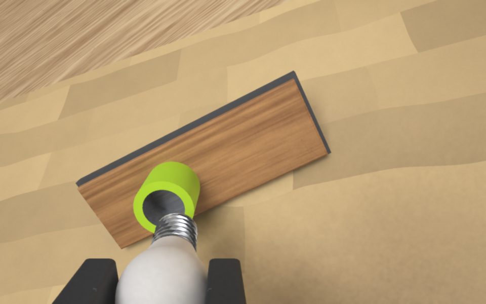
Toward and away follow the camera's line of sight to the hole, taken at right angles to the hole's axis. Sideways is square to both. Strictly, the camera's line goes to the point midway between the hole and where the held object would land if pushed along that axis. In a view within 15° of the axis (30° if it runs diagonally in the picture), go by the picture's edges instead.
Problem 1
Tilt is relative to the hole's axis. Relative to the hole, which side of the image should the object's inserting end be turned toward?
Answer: Right

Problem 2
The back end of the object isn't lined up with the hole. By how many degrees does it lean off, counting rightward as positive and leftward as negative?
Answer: +4°

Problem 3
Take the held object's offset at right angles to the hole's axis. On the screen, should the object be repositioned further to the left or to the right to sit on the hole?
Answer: It should be repositioned further to the left.

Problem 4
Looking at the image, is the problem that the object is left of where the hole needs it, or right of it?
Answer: It's right of it.
